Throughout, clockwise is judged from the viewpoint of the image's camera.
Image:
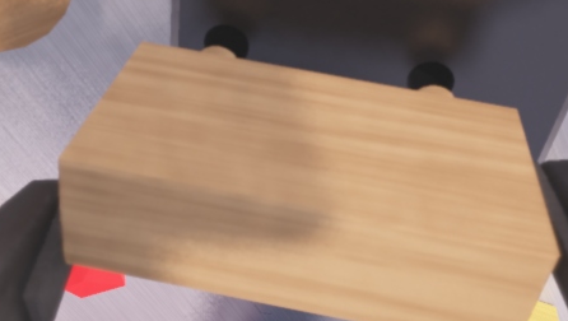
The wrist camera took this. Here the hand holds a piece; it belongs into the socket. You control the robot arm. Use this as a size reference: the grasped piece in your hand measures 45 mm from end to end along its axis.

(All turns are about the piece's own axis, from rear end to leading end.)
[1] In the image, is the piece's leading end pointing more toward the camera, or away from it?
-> Away
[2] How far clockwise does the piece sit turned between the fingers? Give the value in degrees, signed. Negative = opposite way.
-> +11
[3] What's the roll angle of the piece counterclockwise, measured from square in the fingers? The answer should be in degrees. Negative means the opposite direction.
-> -11
